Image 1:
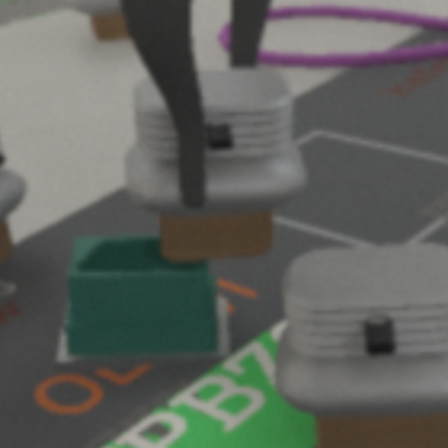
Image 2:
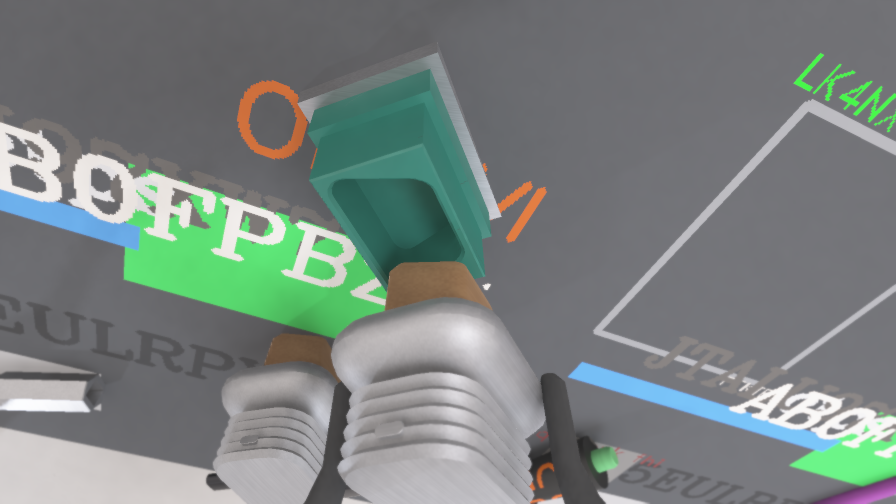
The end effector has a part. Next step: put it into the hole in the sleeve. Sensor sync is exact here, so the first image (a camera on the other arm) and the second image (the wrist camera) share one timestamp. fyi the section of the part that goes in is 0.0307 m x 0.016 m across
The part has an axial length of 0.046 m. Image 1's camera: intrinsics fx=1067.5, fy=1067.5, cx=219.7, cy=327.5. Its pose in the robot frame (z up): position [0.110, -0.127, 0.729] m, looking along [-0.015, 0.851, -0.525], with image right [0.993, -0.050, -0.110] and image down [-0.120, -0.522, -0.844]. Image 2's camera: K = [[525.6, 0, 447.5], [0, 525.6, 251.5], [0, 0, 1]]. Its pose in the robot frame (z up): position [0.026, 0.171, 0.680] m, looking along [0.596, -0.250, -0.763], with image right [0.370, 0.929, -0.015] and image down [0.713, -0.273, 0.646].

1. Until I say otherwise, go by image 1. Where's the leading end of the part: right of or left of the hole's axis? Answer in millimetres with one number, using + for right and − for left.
21
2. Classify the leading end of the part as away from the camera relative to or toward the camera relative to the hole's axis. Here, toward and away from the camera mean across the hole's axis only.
away
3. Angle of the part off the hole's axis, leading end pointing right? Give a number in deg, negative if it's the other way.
0
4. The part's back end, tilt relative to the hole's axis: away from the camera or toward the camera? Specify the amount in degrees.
3° toward
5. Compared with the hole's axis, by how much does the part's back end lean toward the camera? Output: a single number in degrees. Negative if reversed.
3
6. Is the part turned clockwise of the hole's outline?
No.
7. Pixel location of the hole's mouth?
(140, 253)
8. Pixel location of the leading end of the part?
(214, 246)
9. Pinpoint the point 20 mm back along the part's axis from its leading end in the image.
(214, 181)
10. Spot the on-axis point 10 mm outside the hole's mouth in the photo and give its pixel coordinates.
(138, 221)
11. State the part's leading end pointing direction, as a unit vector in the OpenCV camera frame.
[0.01, 0.82, 0.57]
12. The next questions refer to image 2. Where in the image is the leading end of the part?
(450, 292)
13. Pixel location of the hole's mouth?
(405, 233)
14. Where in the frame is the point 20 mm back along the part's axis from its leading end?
(447, 368)
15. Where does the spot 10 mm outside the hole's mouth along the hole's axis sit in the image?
(403, 268)
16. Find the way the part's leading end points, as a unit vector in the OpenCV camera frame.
[0.03, -0.73, 0.69]
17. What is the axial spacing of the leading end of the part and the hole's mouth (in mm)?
1
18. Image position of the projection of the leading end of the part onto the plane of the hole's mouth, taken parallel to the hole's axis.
(450, 291)
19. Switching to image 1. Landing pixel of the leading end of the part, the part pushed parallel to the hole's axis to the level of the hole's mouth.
(214, 247)
